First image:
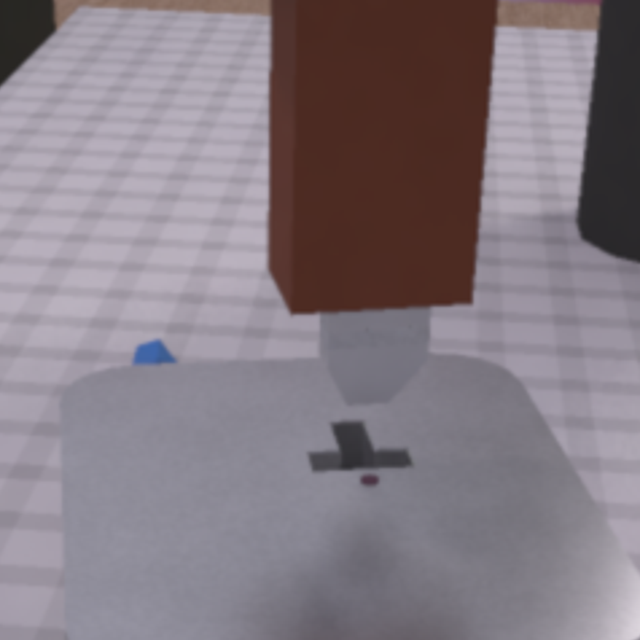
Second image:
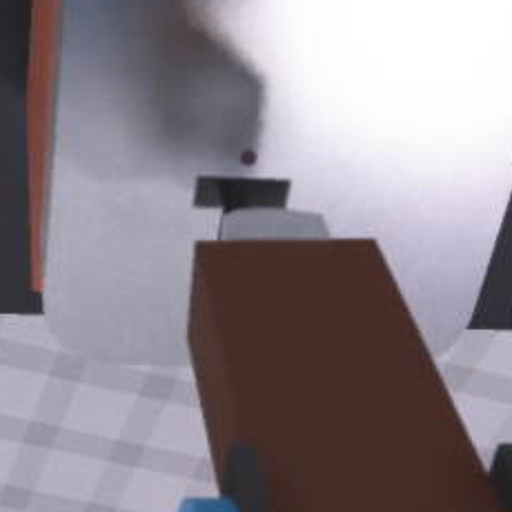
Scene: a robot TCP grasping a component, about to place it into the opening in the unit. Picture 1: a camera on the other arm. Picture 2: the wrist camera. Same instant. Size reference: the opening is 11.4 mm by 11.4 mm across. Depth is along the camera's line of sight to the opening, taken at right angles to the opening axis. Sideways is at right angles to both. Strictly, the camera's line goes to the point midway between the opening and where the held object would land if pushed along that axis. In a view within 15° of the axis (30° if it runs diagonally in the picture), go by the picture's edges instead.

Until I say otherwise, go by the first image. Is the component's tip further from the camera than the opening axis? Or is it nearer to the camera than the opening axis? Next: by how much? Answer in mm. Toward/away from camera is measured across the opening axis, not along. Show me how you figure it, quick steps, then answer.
The first image: leading end at [362, 394], opening at [355, 444]
The second image: leading end at [257, 225], opening at [237, 218]
Let g be the gap along the axis, d the offset away from the first image's camera, and s the offset to the right in the first image
s ≈ 0.5 mm
In the first image it looks 5.5 mm out along the axis: 0.89 g + 0.47 d = 5.5
In the second image it looks 2.0 mm across the axis (right is positive): -0.56 d - 0.83 s = 2.0
Solving: g = 8.5 mm, d = -4.3 mm
So: 4.3 mm nearer

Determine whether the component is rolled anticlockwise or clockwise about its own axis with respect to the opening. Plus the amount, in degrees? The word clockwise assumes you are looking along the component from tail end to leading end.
3 degrees anticlockwise
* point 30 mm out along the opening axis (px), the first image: [367, 190]
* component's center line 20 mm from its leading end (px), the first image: [371, 218]
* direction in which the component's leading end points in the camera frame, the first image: [-0.03, 0.85, 0.53]
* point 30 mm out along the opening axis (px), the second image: [285, 372]
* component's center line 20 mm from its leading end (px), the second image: [292, 330]
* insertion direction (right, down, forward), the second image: [-0.02, -0.54, 0.84]
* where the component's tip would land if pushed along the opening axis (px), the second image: [245, 188]
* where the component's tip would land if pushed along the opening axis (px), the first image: [359, 462]

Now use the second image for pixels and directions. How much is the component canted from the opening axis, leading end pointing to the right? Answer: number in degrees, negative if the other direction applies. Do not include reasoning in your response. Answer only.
0
